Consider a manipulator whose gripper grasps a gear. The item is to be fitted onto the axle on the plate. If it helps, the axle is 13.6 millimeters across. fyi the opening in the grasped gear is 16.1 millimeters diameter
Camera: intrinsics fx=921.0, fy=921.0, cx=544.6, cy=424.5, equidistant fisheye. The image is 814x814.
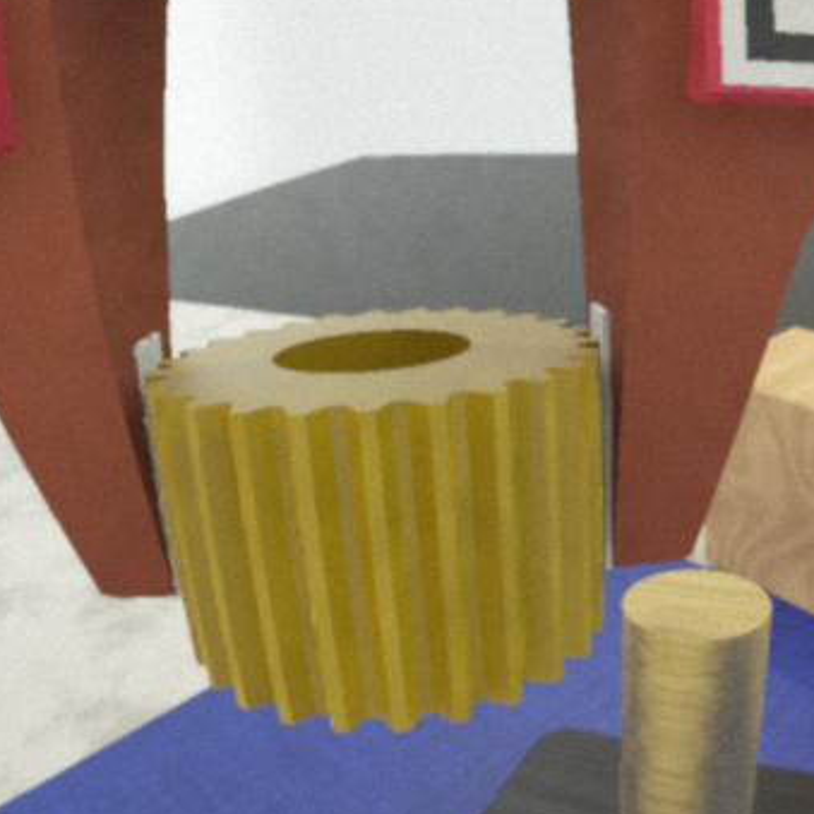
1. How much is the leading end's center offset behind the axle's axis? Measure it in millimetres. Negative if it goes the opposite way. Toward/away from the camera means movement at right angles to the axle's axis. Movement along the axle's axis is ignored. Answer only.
-2.5
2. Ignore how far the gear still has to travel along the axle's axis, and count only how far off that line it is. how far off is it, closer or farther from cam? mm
closer, 2.5 mm
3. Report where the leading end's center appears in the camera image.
[396, 611]
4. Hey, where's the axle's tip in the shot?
[697, 602]
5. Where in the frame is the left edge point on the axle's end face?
[623, 606]
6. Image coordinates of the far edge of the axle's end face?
[685, 570]
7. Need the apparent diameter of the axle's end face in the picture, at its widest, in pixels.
148 px
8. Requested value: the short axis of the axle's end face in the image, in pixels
70 px
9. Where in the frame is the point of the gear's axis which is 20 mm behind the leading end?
[374, 392]
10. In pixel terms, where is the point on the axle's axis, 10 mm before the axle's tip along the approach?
[700, 501]
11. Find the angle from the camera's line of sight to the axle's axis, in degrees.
62°
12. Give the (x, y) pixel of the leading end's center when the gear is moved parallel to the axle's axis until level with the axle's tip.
[398, 626]
